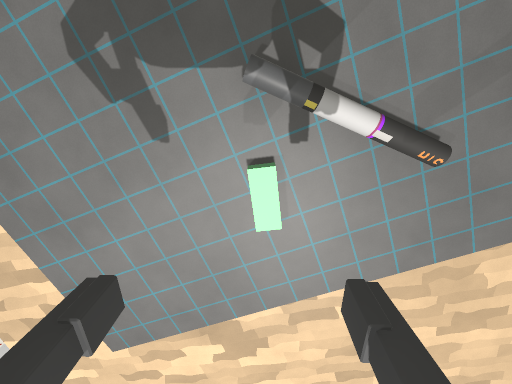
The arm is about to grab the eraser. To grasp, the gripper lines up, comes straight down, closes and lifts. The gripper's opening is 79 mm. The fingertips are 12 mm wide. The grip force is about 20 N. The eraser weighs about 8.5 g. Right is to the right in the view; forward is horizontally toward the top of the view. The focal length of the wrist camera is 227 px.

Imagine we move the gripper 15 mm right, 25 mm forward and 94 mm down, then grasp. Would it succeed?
Yes

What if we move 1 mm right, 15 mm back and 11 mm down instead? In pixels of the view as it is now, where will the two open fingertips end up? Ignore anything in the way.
[145, 299] and [331, 302]

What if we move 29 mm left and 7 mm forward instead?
[35, 274] and [260, 278]

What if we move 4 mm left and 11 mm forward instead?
[102, 267] and [334, 270]

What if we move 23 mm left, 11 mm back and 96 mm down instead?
[165, 207] and [268, 208]

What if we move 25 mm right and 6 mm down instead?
[195, 281] and [404, 284]

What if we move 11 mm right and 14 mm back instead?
[157, 319] and [366, 323]

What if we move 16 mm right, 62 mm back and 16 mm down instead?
[193, 362] and [346, 365]
